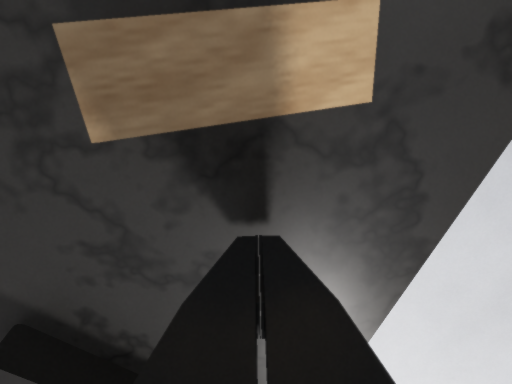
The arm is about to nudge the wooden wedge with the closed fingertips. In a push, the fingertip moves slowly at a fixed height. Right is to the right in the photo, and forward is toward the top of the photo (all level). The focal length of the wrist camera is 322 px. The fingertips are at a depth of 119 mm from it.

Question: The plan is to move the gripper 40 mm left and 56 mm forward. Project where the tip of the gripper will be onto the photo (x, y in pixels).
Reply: (120, 94)

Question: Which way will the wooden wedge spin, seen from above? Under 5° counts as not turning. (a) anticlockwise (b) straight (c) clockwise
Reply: c
